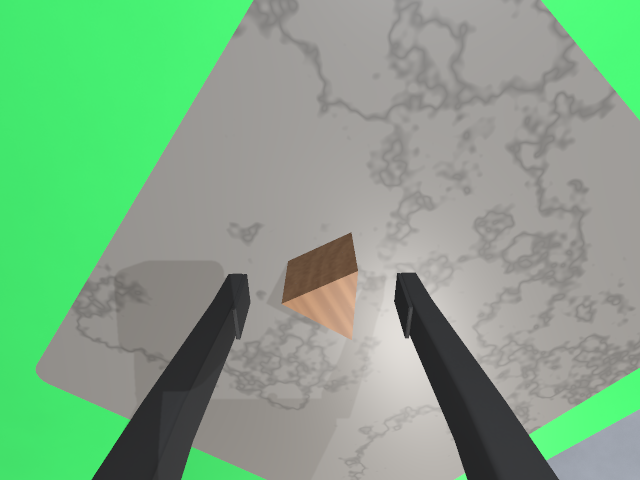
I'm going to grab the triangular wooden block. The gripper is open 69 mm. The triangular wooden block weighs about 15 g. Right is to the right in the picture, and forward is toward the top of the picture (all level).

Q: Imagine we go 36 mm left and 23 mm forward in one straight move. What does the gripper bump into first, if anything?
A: The triangular wooden block
